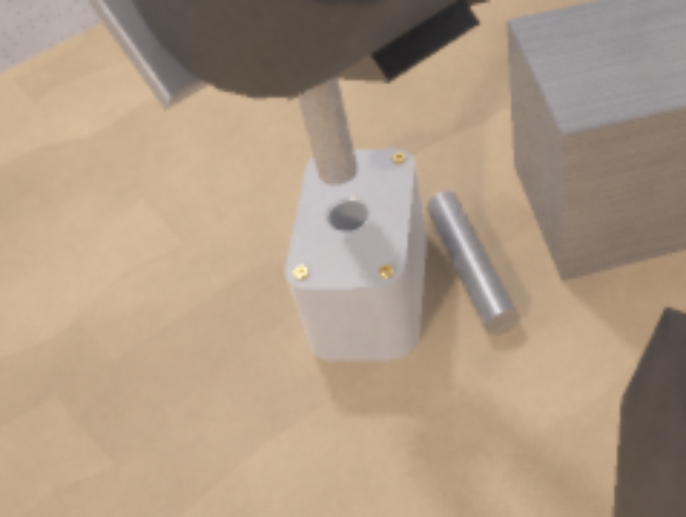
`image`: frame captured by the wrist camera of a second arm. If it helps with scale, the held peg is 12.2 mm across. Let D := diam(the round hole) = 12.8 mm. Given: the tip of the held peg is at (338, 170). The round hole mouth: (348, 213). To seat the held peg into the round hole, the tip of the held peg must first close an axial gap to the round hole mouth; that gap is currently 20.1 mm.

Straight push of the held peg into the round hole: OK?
Yes. It's lined up and straight, so guide it straight in.
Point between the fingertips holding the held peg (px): (301, 56)
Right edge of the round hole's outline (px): (367, 209)
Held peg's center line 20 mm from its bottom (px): (326, 123)
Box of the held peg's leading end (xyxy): [318, 156, 358, 185]
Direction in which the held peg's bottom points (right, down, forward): [0.06, 0.69, 0.72]
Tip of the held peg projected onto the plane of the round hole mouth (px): (348, 213)
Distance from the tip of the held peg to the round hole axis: 0.1 mm
